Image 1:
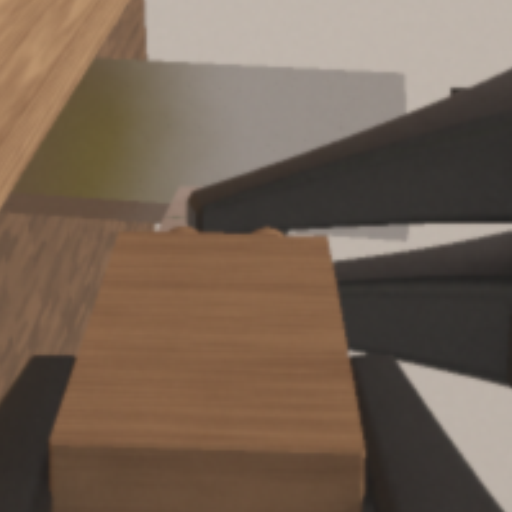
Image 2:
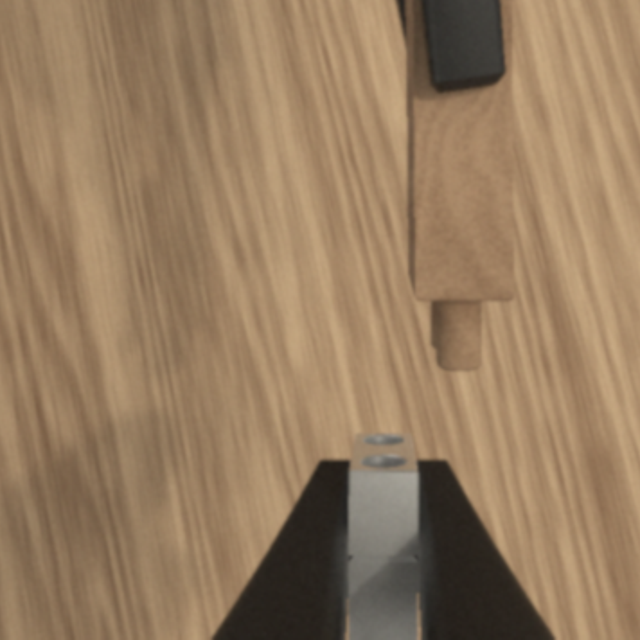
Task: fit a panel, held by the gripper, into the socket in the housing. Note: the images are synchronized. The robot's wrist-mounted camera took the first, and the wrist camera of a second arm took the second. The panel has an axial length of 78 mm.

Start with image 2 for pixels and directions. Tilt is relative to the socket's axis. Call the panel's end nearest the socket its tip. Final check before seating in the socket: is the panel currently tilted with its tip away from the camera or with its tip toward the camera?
It is tilted with its tip 5° away from the camera.

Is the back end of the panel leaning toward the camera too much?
Yes

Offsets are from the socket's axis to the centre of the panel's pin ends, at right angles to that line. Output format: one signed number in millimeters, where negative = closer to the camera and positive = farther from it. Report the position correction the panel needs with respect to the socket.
3.1

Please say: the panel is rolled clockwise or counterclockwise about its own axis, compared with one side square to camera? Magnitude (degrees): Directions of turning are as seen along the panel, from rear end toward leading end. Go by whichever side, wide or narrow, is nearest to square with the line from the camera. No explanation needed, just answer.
Counterclockwise, 5°

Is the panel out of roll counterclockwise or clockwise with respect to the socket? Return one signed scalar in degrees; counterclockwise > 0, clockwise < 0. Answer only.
0

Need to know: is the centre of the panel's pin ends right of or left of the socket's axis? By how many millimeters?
Right, 14.1 mm

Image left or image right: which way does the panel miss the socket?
Image right
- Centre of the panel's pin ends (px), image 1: (224,246)
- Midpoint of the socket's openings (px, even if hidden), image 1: (217,274)
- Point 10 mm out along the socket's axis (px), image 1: (210,295)
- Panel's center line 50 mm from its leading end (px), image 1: (214,385)
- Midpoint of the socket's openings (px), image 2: (383,449)
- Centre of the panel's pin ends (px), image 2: (454,356)
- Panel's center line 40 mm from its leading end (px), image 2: (453,152)
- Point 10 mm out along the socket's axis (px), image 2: (383,398)
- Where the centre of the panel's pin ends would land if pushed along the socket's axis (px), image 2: (455,454)
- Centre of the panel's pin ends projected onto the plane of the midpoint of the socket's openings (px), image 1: (235,211)

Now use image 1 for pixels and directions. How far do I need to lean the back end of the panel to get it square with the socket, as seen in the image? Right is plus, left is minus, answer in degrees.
-5°
